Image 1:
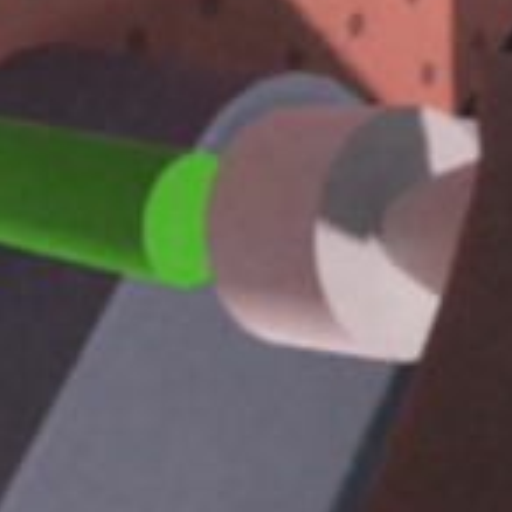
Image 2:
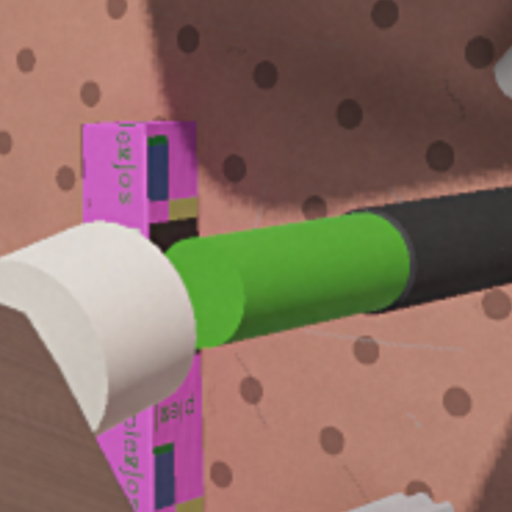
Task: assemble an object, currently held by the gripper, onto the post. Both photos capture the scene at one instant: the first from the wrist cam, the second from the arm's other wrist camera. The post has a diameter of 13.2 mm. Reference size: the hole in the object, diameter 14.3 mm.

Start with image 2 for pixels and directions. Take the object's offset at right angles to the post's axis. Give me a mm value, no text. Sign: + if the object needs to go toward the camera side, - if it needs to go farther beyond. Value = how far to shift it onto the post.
1.5
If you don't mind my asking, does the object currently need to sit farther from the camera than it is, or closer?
closer
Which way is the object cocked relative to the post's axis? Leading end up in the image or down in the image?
Up
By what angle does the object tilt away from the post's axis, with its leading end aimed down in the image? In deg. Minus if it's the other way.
-10
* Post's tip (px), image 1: [193, 219]
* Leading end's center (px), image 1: [295, 223]
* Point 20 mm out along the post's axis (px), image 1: [346, 252]
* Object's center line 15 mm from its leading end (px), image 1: [405, 231]
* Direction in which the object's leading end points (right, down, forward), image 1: [-0.65, 0.08, 0.75]
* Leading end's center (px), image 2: [117, 313]
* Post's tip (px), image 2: [198, 293]
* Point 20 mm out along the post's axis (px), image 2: [87, 314]
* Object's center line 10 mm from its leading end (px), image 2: [60, 341]
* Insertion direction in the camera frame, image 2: [0.73, -0.09, 0.68]
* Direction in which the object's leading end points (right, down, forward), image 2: [0.70, -0.26, 0.66]
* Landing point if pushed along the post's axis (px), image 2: [188, 300]
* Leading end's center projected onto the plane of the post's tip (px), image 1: [196, 203]
